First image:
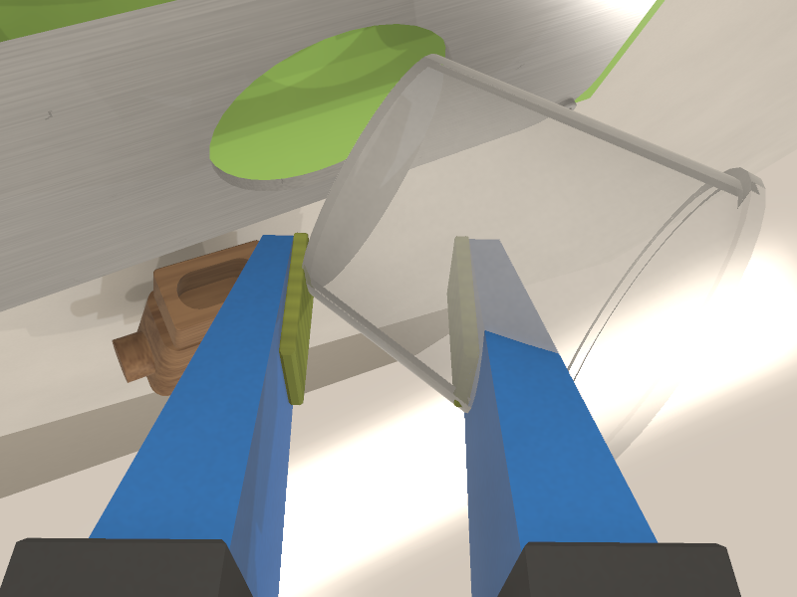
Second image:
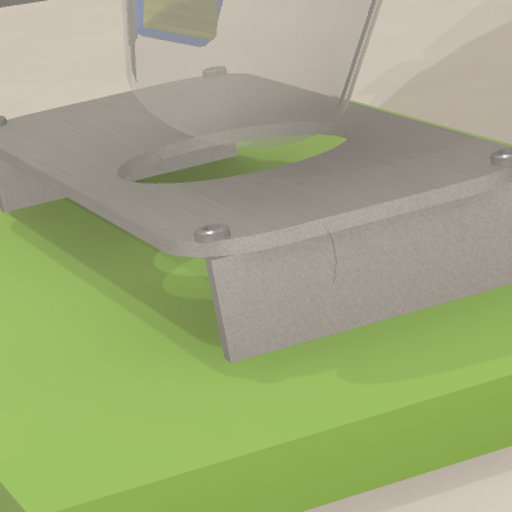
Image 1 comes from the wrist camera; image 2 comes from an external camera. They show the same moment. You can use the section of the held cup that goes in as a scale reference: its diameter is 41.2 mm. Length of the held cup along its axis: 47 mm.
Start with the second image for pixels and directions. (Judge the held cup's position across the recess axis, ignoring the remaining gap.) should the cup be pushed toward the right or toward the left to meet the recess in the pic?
toward the left
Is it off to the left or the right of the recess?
right
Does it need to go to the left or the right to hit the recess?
left
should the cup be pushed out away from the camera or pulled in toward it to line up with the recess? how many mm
pulled in toward the camera, 1.2 mm
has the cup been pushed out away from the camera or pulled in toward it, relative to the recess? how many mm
pushed out away from the camera, 1.2 mm
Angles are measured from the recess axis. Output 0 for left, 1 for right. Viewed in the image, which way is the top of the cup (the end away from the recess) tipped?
1
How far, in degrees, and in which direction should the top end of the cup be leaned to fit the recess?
14° to the left
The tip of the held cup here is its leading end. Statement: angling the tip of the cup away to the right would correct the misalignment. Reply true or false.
true
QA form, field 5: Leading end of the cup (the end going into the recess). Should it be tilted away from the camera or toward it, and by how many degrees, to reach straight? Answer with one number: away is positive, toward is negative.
-31°
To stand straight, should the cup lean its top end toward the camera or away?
away
